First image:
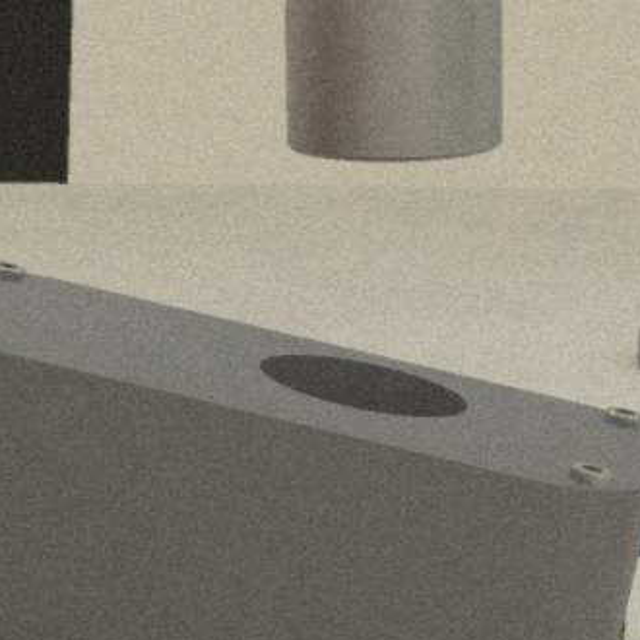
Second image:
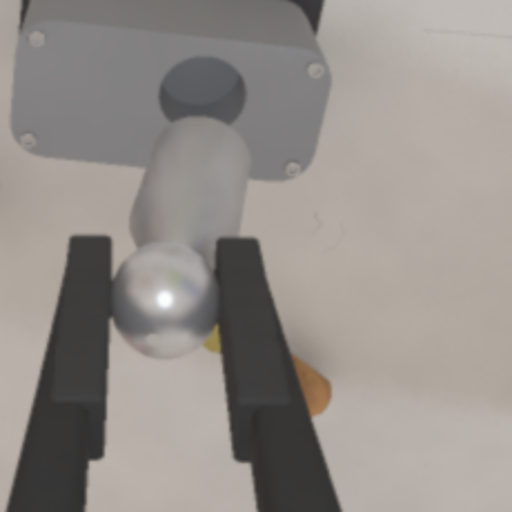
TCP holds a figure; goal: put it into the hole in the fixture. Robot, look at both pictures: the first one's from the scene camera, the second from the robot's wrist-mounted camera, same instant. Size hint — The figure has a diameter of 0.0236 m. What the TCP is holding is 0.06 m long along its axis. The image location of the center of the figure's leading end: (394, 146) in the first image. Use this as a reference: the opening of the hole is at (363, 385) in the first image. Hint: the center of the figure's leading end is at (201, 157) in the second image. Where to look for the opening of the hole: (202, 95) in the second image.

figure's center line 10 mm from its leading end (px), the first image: (393, 54)
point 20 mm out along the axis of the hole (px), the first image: (399, 212)
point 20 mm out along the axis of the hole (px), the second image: (207, 134)
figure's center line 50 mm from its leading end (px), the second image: (164, 302)
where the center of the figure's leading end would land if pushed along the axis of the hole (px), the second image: (195, 102)
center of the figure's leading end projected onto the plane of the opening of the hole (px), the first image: (345, 385)
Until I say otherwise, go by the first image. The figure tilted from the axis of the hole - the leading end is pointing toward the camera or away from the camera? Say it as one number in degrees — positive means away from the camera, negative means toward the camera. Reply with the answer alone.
0
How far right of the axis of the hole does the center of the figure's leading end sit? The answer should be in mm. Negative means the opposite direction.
-2.0
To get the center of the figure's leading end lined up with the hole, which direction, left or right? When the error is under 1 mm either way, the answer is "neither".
right
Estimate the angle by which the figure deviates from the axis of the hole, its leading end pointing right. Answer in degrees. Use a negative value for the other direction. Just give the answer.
+12
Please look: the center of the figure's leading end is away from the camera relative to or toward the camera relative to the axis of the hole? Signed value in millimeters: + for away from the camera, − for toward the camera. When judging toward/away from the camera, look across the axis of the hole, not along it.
-1.9
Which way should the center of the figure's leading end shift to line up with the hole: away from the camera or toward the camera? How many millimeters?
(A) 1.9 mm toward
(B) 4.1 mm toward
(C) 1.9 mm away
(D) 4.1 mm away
C
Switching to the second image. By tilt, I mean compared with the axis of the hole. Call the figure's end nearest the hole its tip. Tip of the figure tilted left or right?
Right
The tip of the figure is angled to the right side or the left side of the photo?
It is angled to the right side.
